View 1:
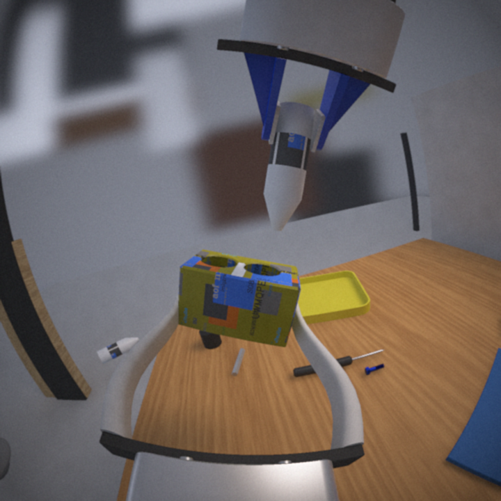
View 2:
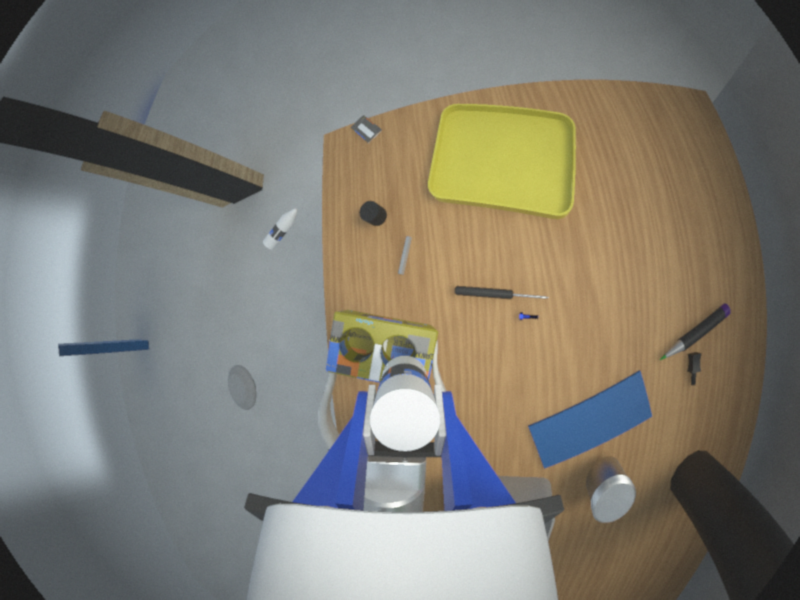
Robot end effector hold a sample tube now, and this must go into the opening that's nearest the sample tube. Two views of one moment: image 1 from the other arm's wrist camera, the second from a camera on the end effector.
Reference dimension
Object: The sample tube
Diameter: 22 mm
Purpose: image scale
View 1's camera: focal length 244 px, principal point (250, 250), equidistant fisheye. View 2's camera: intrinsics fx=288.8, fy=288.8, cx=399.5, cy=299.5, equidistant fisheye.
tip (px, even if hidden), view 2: (404, 368)
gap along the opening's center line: 26 mm
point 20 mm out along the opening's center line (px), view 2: (397, 360)
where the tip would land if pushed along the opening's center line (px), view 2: (404, 358)
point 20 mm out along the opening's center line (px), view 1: (267, 237)
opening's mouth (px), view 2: (397, 353)
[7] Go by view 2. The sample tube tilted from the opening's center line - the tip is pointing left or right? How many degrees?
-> 0°
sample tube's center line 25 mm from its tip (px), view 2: (404, 380)
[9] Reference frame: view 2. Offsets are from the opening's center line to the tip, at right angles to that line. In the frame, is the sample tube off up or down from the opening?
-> down
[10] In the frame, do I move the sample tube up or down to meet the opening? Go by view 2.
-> up
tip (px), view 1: (276, 230)
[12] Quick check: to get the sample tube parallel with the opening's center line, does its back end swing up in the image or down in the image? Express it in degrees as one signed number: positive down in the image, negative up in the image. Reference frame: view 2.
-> 0
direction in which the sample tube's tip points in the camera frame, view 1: [-0.15, 0.96, 0.25]
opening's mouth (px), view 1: (262, 268)
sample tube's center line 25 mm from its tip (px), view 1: (284, 187)
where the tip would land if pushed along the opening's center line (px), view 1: (269, 271)
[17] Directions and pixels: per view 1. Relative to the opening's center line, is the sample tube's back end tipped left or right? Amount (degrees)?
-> 0°
